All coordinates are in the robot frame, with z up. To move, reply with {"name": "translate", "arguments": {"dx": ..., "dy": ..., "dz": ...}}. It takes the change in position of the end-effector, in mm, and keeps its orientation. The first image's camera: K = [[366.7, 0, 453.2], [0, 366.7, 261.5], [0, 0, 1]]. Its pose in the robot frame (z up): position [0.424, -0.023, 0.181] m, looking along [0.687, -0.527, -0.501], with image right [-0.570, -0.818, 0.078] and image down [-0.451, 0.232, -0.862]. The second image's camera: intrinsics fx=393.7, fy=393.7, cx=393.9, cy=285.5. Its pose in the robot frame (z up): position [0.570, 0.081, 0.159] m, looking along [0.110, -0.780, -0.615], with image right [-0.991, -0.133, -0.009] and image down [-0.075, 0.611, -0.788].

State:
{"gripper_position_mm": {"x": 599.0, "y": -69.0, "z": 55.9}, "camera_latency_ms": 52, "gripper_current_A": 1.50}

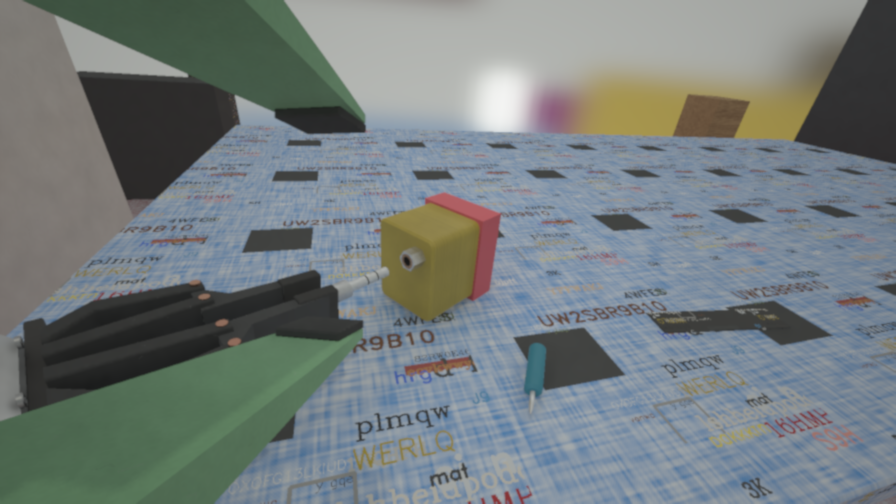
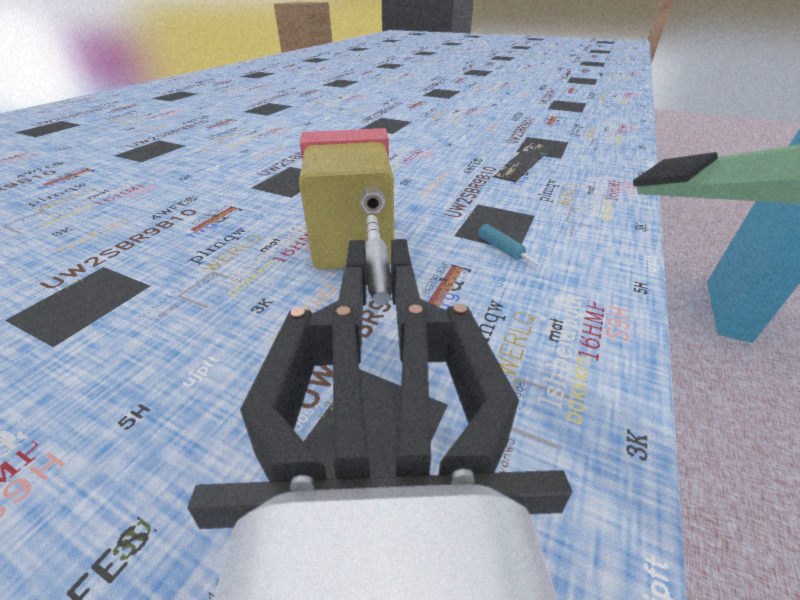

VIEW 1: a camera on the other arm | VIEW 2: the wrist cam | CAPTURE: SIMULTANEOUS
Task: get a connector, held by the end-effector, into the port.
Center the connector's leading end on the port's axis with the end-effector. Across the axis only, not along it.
{"name": "translate", "arguments": {"dx": -1.9, "dy": -0.5, "dz": 2.0}}

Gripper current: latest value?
1.50 A
